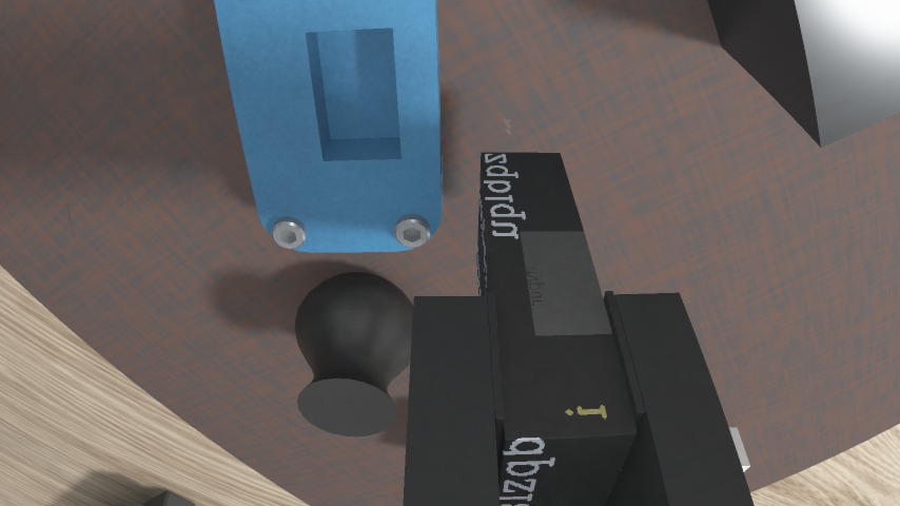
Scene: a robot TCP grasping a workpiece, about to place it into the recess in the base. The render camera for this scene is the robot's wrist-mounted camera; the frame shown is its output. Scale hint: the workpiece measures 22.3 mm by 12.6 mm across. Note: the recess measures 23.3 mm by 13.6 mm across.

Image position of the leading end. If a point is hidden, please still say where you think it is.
(516, 209)
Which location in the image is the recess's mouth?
(355, 98)
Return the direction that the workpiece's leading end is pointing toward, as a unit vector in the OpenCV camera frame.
[0.00, -0.59, 0.80]
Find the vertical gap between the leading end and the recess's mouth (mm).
6.3
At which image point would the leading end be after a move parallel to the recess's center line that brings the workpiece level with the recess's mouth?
(513, 189)
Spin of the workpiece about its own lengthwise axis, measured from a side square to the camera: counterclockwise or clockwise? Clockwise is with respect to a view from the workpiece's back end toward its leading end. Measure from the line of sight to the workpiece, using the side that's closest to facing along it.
clockwise
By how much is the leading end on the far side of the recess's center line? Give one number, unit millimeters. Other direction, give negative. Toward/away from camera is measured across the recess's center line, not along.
16.7
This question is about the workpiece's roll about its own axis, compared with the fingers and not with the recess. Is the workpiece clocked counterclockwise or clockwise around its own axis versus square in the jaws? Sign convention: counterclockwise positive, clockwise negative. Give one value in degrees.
0
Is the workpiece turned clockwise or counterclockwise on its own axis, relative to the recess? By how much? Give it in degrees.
1° clockwise
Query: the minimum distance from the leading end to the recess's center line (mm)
31.6
